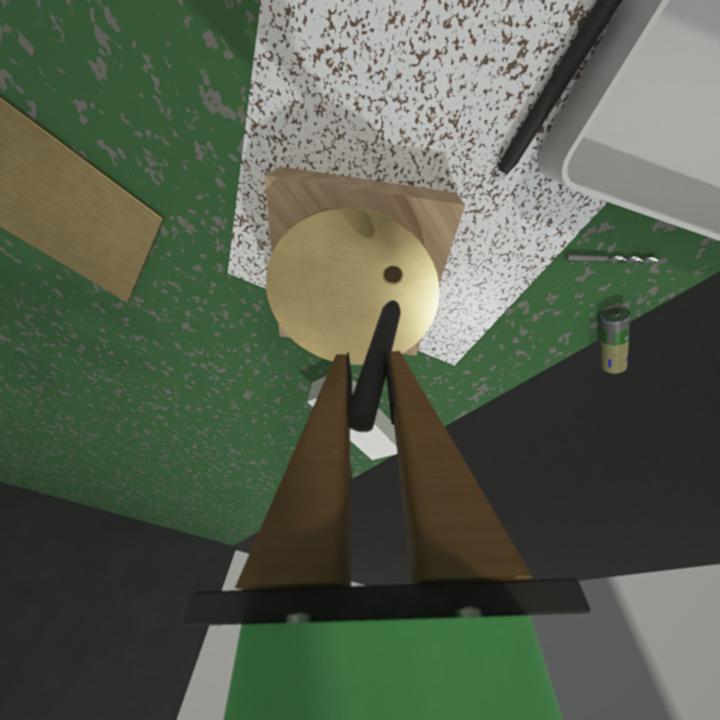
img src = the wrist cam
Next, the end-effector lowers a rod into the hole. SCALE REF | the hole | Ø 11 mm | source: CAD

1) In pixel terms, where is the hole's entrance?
[392, 275]

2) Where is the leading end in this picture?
[393, 305]

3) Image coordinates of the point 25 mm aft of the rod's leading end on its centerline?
[385, 333]

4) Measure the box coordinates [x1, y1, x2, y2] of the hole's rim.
[383, 267, 401, 283]

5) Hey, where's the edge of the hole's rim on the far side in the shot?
[392, 283]

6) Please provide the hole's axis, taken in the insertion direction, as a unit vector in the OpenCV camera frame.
[0.08, -0.67, 0.74]

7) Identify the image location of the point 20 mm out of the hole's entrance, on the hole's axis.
[392, 291]

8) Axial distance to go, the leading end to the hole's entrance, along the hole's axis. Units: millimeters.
35.5 mm

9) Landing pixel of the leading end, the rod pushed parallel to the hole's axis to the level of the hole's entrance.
[392, 275]

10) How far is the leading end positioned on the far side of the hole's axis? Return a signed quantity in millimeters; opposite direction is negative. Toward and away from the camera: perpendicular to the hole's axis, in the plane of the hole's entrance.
0.2

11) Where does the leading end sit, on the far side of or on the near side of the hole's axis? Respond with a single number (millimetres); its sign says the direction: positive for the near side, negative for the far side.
-0.2

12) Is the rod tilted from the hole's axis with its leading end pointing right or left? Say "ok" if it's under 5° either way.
right
